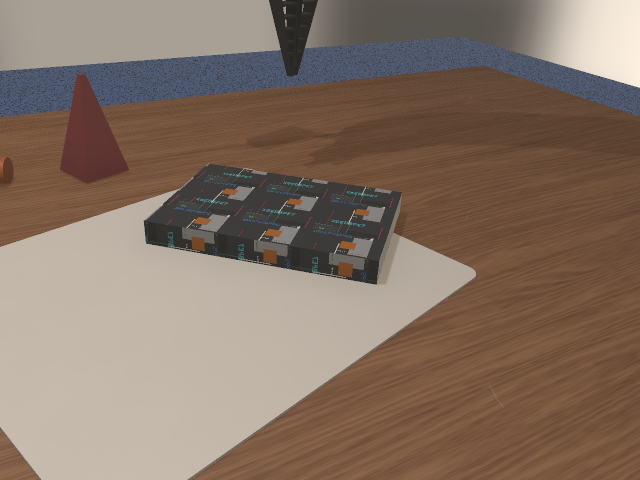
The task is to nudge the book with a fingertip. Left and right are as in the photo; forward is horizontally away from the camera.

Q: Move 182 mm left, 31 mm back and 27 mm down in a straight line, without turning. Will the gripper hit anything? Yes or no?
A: No
